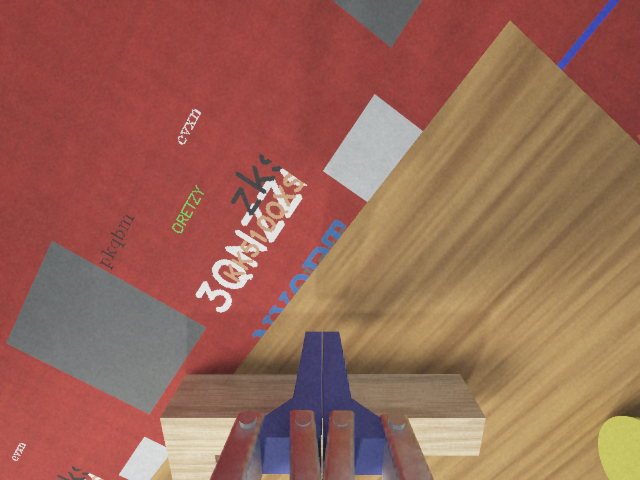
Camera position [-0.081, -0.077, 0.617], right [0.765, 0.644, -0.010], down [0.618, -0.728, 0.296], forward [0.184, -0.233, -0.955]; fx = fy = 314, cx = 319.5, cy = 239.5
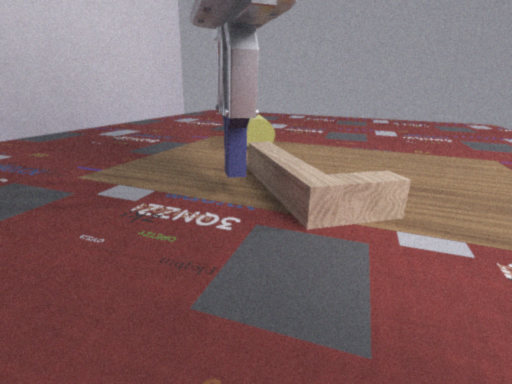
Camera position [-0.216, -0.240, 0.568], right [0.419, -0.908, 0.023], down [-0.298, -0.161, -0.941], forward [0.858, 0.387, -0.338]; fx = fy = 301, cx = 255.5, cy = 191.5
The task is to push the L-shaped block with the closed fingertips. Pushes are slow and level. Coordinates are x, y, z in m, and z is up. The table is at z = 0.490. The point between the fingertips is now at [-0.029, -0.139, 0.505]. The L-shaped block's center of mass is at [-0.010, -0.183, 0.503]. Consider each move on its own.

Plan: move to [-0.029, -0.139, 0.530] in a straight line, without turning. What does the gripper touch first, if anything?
Nothing

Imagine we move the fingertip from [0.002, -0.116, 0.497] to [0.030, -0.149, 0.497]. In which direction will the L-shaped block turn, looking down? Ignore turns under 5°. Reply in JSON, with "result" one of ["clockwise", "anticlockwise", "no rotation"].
{"result": "clockwise"}

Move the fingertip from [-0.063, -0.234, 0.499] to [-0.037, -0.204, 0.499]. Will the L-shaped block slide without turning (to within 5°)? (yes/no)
yes

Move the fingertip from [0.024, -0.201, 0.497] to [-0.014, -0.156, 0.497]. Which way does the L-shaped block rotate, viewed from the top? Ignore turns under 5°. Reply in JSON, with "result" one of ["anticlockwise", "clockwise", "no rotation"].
{"result": "anticlockwise"}

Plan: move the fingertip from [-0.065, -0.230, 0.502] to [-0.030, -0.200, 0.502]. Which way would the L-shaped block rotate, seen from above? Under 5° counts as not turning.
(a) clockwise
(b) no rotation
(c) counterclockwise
b

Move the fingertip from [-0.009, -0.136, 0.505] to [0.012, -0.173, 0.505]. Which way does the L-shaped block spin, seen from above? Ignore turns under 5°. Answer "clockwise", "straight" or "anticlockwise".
clockwise
